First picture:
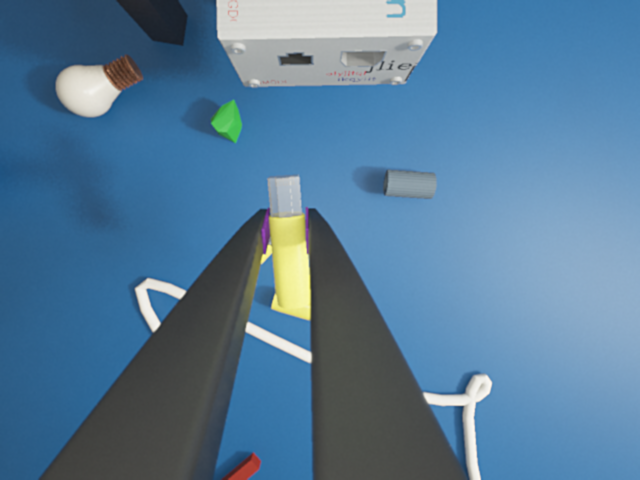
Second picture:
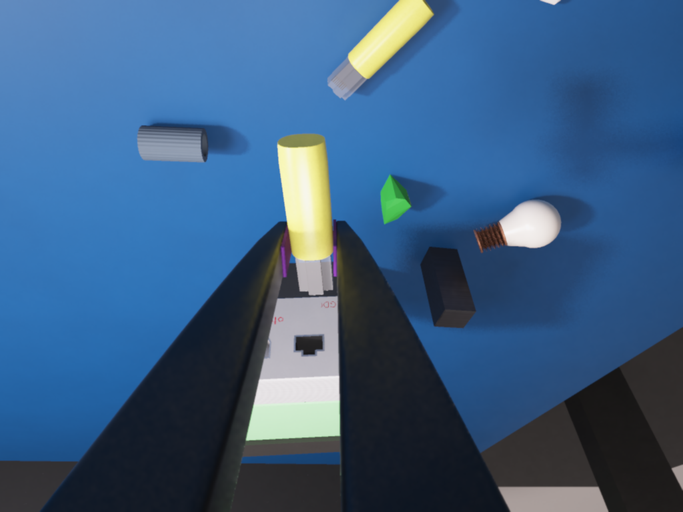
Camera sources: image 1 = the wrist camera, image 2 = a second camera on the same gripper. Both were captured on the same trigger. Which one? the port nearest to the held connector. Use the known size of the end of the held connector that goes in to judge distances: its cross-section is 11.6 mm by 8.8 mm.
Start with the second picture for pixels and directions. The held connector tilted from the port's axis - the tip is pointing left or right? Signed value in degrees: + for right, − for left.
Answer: 1.1
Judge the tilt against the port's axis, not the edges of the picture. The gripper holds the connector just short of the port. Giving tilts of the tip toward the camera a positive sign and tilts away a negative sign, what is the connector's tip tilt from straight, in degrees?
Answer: +14.8°
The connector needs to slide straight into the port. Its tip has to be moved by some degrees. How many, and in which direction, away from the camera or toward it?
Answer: 14.8 degrees, away from the camera.
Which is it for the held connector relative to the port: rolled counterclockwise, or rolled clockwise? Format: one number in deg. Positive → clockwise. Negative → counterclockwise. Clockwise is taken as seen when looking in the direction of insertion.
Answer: 1.7
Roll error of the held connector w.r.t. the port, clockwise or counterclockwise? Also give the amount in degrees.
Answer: Clockwise, 1.7°
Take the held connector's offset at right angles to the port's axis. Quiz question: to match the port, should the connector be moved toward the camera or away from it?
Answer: Away from it
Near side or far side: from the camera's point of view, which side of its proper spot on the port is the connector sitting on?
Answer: Near side
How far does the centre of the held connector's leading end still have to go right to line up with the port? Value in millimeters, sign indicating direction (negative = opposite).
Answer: -5.1
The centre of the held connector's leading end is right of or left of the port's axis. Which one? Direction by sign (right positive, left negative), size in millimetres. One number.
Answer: 5.1
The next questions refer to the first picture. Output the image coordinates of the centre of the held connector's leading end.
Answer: (283, 176)
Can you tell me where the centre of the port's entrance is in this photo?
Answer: (296, 60)
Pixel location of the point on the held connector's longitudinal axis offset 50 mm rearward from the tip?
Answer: (293, 295)
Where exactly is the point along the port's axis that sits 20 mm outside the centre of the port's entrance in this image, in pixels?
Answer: (296, 113)
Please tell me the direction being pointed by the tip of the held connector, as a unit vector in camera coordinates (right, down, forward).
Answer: [-0.05, -0.96, -0.29]
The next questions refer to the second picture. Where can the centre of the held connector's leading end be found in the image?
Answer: (316, 285)
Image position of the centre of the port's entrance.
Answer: (309, 343)
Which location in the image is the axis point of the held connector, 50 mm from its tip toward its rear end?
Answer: (302, 150)
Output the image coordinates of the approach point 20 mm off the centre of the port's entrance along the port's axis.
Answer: (306, 318)
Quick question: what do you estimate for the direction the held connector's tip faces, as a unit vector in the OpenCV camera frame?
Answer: [0.05, 0.82, 0.57]
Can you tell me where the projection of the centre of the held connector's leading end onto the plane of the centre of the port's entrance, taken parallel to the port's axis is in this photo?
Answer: (321, 344)
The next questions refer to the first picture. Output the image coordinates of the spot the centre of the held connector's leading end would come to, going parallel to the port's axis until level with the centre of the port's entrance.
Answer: (281, 59)
